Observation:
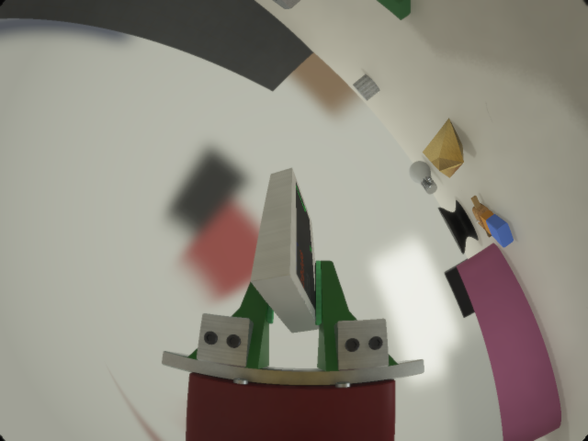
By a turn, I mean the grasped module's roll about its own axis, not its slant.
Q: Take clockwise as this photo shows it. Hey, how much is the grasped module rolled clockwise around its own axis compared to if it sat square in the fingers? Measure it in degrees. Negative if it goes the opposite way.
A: -18
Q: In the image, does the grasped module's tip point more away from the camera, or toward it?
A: Away
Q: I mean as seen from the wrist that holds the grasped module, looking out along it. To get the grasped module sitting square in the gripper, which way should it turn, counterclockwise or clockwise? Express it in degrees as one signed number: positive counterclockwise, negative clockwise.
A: -18
